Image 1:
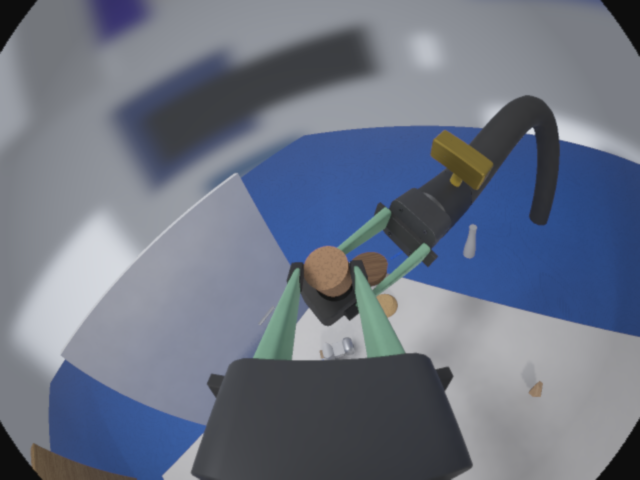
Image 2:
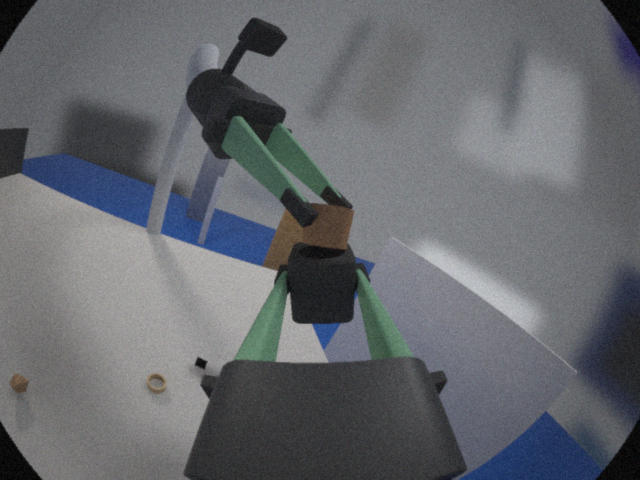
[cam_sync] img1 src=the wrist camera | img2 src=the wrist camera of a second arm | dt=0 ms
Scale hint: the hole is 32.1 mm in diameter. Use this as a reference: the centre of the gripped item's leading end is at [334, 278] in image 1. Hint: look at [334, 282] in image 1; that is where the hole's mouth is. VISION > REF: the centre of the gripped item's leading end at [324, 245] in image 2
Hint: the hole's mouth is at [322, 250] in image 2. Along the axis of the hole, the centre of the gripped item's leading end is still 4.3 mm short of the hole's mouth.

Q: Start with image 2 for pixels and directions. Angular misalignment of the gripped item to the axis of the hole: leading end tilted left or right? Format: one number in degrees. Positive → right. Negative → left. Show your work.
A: Leading end at [324, 245]
20 mm back along its center line: [328, 216]
If it were straight, that would be at [323, 215]
The difference has a component of 5.0 px right
At about 1.51 px/mm, that's 5.0 / 1.51 = 3.3 mm
Its rear end leans asin(3.3 / 20) = 9° that way, so its leading end points left
Final answer: -9
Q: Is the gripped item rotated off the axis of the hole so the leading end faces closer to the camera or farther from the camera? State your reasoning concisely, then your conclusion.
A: If it were straight, the gripped item would be seen about 74° from end-on
It's seen about 87° from end-on
Its rear end leans 87 - 74 = 13° farther from the camera, so its leading end points closer to the camera
Final answer: closer
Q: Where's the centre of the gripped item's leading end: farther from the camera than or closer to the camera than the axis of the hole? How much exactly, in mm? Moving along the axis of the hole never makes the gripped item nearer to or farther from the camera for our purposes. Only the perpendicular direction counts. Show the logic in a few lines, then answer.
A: Image 2: leading end at [324, 245], hole at [322, 250]
Image 1: leading end at [334, 278], hole at [334, 282]
Let g be the gap along the axis, d the offset away from image 2's camera, and s the offset to the right in image 2
s ≈ 1.6 mm
In image 2 it looks 3.6 mm out along the axis: 0.95 g + 0.3 d = 3.6
In image 1 it looks 0.0 mm across the axis (right is positive): -0.75 d - 0.66 s = 0.0
Solving: g = 4.2 mm, d = -1.4 mm
Final answer: closer, 1.4 mm
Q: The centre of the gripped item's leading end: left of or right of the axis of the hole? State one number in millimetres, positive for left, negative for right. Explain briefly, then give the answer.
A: Leading end at [324, 245], hole at [322, 250]
Gap along the axis ≈ 4.3 mm
Pushed straight in, it lands at [324, 251]
Its miss has a component of 2.3 px right
Scale that way ≈ 1.47 px/mm
Offset = 2.3 / 1.47 = 1.6 mm
Final answer: -1.6
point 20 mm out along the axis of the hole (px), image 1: [334, 274]
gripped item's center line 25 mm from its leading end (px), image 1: [325, 267]
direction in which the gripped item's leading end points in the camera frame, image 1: [0.32, 0.47, 0.82]
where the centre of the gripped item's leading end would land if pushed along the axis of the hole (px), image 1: [334, 280]
